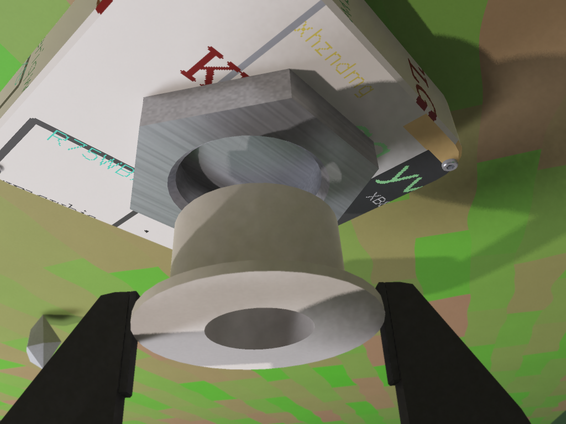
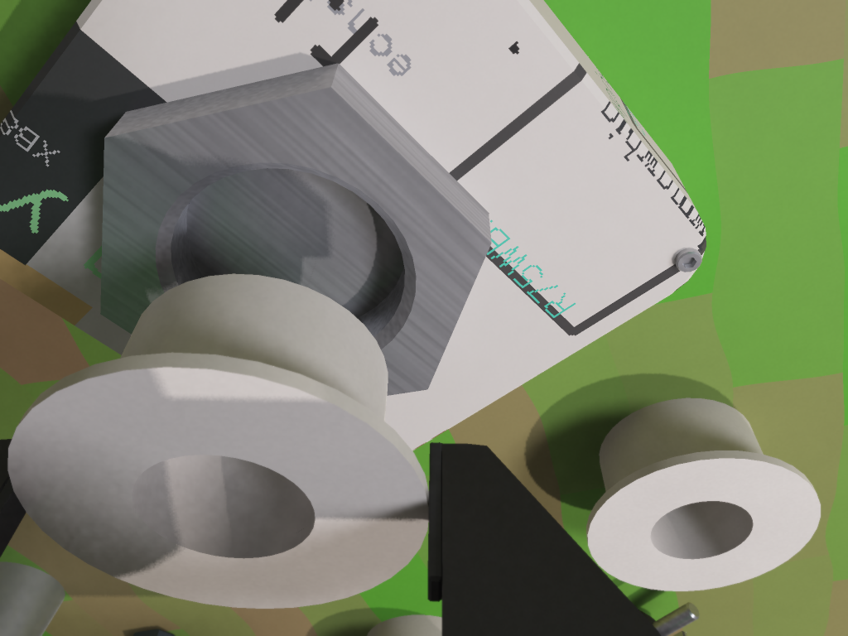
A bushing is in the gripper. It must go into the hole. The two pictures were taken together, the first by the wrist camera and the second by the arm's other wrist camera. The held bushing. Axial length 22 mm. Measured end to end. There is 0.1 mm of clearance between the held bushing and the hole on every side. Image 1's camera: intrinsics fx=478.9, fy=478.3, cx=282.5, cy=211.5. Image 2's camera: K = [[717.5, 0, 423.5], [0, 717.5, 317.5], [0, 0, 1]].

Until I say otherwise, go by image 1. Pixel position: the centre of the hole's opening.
(249, 189)
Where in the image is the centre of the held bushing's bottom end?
(256, 233)
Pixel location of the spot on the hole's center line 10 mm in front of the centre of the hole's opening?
(250, 224)
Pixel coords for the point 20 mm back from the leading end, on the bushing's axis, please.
(259, 319)
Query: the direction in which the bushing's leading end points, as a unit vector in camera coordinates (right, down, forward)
[-0.06, -0.82, 0.58]
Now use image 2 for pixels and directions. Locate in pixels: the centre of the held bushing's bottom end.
(261, 373)
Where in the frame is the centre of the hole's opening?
(287, 280)
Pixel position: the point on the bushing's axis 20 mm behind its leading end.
(229, 493)
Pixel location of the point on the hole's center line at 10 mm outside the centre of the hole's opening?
(275, 321)
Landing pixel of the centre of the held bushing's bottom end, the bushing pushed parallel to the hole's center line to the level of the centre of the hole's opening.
(280, 305)
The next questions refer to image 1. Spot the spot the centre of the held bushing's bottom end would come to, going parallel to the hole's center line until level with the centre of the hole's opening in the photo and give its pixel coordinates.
(255, 177)
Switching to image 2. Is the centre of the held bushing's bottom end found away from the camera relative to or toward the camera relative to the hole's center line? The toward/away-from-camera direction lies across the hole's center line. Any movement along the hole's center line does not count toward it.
away
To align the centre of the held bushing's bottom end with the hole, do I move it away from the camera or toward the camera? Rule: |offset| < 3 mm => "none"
toward
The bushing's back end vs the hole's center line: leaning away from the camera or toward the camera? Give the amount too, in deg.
away, 2°
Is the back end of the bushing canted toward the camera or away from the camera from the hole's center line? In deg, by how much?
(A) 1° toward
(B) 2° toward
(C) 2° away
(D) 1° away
C
